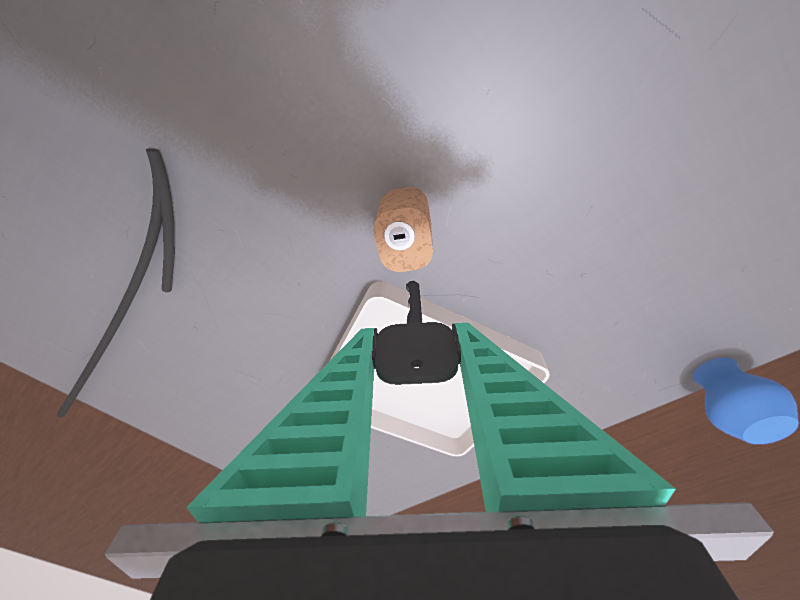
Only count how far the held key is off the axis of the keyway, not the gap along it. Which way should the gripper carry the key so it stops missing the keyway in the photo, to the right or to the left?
It should carry it to the left.
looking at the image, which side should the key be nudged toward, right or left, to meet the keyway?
left
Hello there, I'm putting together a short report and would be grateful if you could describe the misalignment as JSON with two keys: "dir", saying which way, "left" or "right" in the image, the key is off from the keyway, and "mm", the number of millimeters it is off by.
{"dir": "right", "mm": 9}
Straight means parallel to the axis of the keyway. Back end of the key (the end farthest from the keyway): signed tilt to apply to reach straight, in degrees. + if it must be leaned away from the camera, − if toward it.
2°
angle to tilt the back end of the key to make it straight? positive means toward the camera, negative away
-2°
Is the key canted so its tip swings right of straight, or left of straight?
Left
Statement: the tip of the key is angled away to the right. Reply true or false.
false
